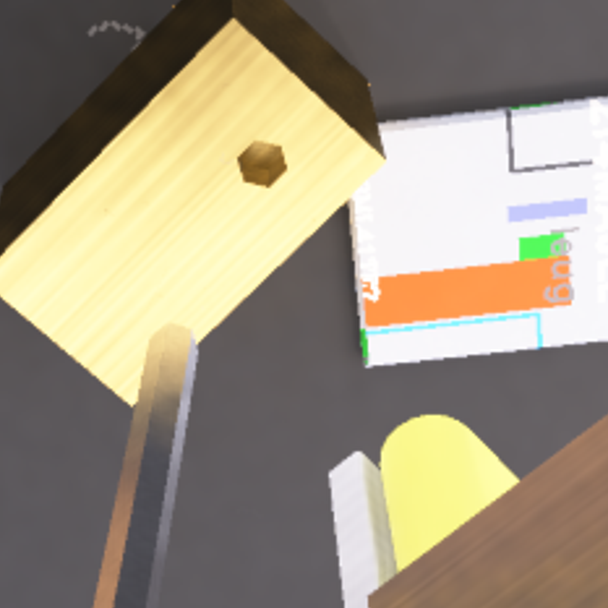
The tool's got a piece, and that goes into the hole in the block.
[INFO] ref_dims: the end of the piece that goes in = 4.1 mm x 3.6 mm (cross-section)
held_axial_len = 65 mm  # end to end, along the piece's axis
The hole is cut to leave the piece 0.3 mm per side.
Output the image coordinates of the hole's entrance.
(262, 163)
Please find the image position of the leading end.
(174, 342)
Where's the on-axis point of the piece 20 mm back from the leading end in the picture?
(152, 462)
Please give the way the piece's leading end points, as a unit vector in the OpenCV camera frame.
[0.08, -0.46, 0.88]
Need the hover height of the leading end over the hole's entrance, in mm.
26.0
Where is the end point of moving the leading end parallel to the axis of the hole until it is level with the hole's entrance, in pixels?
(177, 226)
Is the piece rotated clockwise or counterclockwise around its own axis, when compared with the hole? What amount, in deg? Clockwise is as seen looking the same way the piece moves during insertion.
4.0° clockwise
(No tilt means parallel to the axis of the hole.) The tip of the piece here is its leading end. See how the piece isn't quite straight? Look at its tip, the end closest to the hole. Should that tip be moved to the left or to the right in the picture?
Left
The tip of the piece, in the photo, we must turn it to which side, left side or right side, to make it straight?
left
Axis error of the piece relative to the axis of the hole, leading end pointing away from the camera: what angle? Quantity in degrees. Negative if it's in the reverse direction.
-1.2
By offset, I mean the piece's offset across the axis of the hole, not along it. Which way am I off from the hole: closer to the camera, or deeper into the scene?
Deeper into the scene.
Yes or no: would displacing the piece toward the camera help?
Yes
